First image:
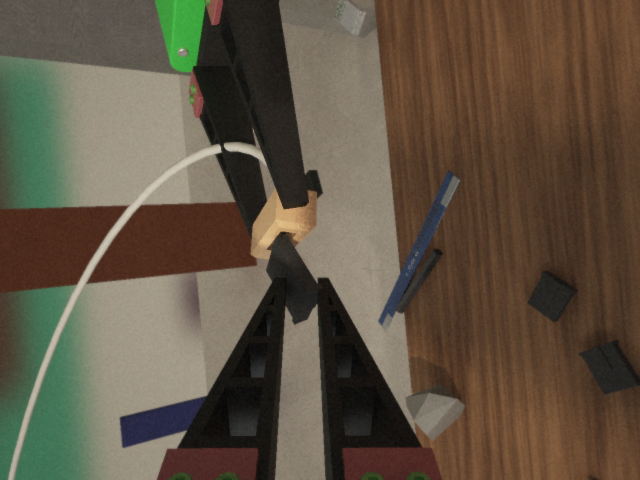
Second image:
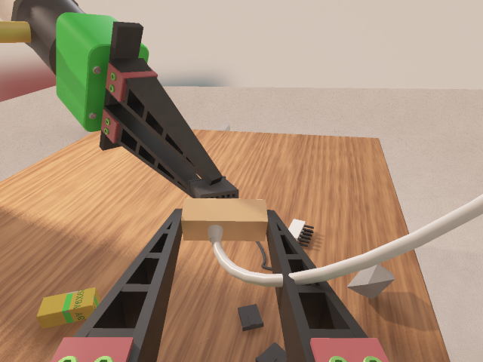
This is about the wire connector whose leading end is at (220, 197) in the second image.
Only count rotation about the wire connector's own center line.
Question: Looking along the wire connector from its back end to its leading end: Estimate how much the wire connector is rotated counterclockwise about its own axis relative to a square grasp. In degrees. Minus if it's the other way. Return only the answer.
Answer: -14
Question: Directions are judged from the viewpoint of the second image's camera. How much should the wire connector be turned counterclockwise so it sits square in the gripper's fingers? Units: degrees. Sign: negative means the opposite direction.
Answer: -14
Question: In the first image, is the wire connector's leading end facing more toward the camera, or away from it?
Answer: away
